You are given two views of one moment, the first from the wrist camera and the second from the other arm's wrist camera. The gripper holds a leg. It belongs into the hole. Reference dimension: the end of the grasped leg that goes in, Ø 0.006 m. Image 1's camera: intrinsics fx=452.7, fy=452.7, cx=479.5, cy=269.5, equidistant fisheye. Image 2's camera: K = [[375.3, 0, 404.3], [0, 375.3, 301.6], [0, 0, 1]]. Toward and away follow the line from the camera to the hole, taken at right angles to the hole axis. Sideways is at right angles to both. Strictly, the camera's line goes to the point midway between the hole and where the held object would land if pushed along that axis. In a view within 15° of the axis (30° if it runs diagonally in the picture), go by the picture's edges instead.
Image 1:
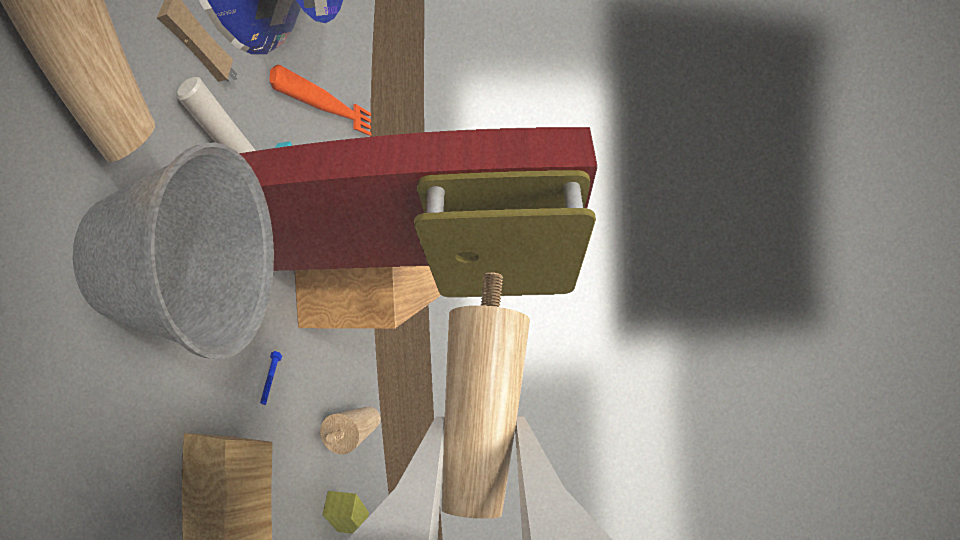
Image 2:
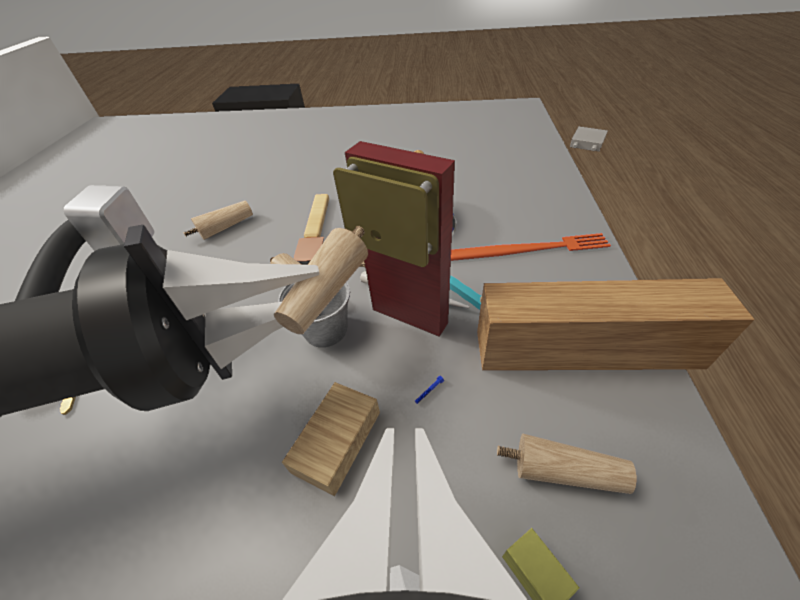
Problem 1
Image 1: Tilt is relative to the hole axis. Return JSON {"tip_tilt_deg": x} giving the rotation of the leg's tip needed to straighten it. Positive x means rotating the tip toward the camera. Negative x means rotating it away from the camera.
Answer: {"tip_tilt_deg": -4}

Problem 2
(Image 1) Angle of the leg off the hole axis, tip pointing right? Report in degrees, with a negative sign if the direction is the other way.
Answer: 5

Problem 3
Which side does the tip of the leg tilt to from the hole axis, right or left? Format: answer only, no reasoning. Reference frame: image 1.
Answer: right

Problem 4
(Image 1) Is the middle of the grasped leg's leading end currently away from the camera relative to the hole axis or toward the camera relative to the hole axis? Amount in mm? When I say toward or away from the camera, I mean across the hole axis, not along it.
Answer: toward, 4.3 mm

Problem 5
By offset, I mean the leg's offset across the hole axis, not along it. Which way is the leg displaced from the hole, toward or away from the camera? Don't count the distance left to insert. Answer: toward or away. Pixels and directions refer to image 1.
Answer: toward
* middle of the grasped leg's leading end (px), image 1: (493, 275)
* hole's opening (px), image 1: (467, 257)
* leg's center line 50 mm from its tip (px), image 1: (477, 446)
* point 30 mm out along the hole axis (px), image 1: (466, 349)
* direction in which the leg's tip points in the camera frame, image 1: [0.09, -0.93, 0.36]
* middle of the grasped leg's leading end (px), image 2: (360, 230)
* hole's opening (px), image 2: (375, 235)
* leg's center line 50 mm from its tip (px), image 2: (311, 294)
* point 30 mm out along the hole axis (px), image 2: (346, 265)
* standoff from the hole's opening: 8.4 mm
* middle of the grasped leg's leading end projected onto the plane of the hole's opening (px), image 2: (368, 222)
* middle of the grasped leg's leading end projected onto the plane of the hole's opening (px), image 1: (492, 250)
